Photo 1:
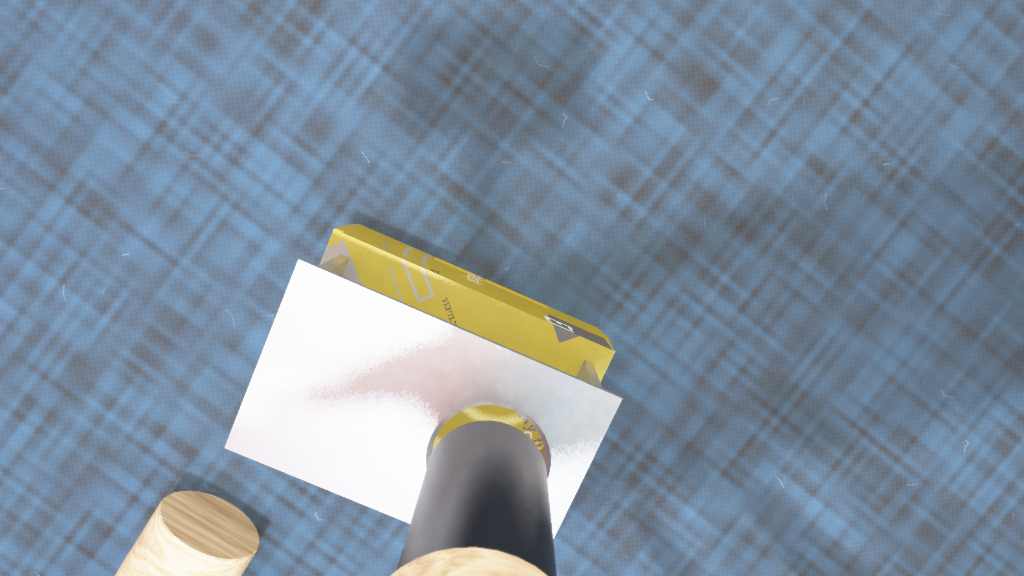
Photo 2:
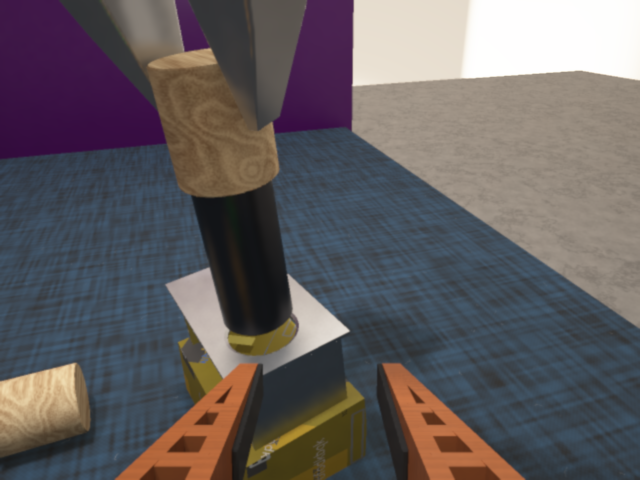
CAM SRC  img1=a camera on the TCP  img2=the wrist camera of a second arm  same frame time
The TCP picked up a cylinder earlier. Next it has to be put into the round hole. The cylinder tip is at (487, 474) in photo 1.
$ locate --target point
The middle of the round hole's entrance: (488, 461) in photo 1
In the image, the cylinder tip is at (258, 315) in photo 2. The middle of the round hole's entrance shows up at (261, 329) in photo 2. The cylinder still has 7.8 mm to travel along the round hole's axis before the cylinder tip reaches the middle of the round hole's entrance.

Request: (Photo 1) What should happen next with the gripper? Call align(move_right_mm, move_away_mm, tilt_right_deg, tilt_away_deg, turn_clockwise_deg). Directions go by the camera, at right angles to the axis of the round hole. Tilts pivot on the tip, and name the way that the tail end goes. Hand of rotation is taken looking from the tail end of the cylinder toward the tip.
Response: align(0.0, 0.1, 0, 0, 0)
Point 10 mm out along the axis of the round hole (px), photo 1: (486, 478)
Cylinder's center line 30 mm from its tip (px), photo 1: (481, 536)
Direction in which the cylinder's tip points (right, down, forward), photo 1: [0.01, -0.17, 0.99]
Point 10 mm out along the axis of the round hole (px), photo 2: (257, 311)
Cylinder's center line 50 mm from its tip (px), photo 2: (237, 212)
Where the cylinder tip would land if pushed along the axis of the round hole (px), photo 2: (261, 329)
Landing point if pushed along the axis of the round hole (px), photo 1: (488, 461)
